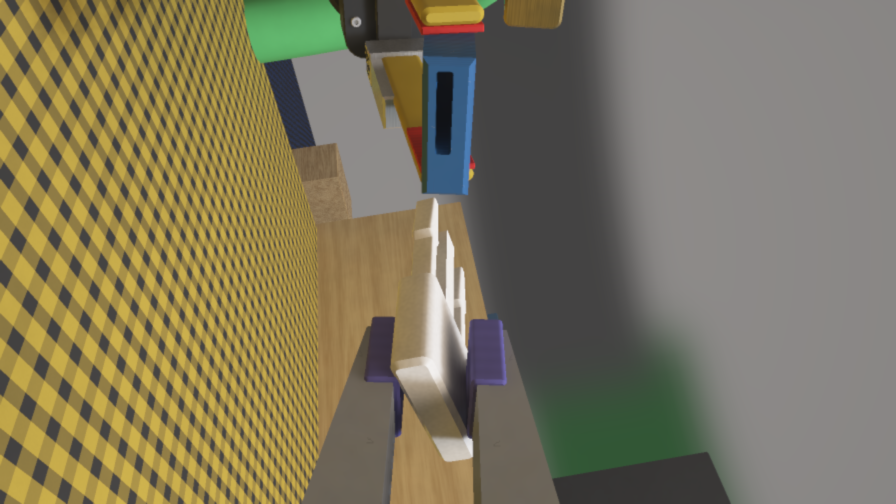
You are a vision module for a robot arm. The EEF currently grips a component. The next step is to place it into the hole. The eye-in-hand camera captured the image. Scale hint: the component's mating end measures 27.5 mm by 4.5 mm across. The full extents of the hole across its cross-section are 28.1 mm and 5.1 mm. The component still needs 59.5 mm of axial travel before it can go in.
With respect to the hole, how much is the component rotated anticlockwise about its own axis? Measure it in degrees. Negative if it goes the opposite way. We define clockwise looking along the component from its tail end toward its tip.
18
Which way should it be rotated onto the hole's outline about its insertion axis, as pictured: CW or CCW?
CW
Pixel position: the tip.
(441, 239)
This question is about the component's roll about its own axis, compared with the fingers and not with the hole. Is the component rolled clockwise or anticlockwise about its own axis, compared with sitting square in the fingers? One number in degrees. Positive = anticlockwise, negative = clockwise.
18
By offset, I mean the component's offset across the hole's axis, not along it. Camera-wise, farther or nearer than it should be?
Farther
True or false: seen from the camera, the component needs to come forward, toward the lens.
True
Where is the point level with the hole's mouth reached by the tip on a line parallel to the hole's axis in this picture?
(444, 120)
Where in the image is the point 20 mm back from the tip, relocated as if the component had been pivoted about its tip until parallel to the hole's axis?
(439, 297)
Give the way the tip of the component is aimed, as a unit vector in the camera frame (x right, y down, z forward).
[0.01, -0.66, 0.75]
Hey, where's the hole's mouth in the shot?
(443, 115)
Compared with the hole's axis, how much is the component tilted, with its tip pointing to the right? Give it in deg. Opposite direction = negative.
0
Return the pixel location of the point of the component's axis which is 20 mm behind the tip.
(439, 299)
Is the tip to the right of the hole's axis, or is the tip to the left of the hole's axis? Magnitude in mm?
Right, 0.2 mm
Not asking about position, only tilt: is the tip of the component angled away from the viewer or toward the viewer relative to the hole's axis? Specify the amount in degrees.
Toward, 2 degrees
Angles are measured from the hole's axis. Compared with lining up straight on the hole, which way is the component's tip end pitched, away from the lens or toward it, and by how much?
Toward the lens, 2°
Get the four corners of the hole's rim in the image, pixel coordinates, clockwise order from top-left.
(436, 71), (453, 71), (450, 155), (434, 154)
